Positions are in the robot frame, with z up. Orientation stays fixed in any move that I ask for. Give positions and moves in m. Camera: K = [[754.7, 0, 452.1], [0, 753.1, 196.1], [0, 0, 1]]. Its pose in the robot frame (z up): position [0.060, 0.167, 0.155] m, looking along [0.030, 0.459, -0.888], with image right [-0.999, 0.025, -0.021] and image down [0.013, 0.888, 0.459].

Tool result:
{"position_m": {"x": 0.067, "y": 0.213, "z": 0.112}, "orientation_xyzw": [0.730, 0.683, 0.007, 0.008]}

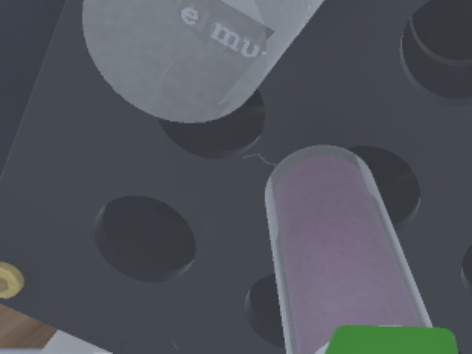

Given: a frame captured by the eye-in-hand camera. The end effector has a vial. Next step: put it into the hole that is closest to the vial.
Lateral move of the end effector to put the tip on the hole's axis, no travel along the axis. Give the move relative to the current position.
{"x": -0.004, "y": 0.005, "z": 0.000}
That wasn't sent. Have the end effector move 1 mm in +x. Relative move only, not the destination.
{"x": 0.001, "y": 0.000, "z": 0.000}
